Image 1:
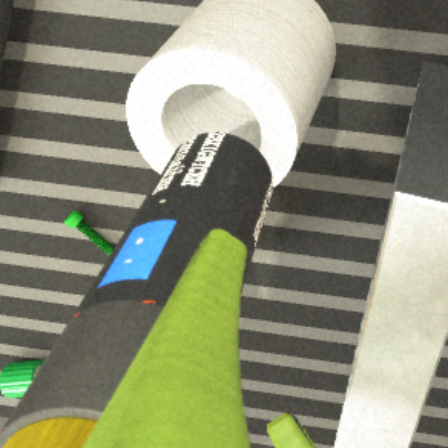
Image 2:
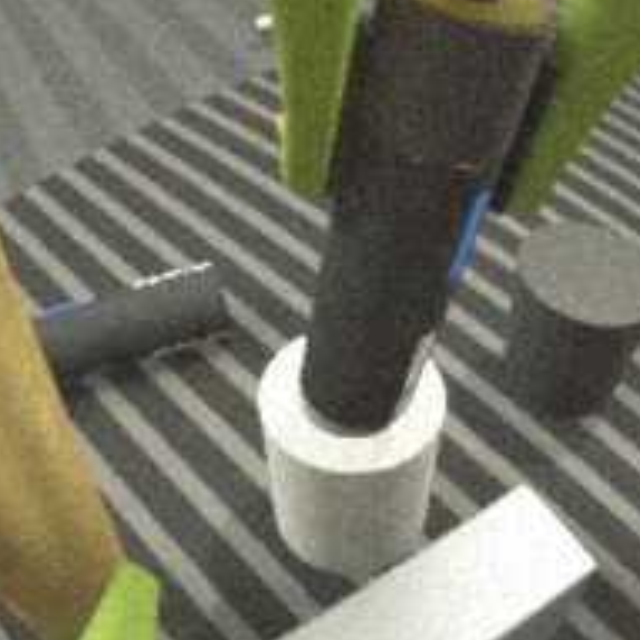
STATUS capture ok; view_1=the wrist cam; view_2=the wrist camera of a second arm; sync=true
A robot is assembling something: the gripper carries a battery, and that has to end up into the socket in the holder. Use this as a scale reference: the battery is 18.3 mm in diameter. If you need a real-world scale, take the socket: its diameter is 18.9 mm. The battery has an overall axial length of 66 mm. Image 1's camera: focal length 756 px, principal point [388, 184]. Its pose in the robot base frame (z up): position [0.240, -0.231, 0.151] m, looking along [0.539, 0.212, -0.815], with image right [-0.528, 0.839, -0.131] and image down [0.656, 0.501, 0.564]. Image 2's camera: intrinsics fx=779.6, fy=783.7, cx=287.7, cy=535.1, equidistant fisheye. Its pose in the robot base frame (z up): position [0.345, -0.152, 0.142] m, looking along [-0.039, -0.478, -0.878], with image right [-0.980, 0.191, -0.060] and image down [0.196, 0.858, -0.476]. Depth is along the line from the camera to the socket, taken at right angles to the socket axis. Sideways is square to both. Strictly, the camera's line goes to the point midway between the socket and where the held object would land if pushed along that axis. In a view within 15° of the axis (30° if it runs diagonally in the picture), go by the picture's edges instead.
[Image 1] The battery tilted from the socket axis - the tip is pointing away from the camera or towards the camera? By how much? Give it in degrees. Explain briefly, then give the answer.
Tip at [221, 179]
30 mm back along its center line: [176, 277]
If it were straight, that would be at [155, 298]
The difference has a component of 25.7 px towards the camera
At about 4.92 px/mm, that's 25.7 / 4.92 = 5.2 mm
Its rear end leans asin(5.2 / 30) = 10° that way, so its tip points away from the camera
Answer: 10 deg away
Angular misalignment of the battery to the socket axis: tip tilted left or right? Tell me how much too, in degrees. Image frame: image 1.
2 deg left
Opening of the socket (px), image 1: [211, 129]
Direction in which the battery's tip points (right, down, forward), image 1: [0.01, -0.46, 0.89]
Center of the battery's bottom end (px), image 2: [355, 384]
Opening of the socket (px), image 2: [352, 393]
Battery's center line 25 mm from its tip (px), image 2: [390, 266]
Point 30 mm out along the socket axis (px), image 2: [353, 262]
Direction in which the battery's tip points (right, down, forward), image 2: [-0.12, 0.47, 0.87]
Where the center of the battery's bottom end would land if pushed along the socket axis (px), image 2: [355, 421]
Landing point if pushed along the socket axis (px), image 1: [237, 149]
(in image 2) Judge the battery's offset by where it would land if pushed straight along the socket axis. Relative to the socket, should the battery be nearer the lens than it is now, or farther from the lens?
Farther
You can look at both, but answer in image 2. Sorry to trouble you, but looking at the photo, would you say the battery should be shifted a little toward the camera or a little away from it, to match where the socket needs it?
away
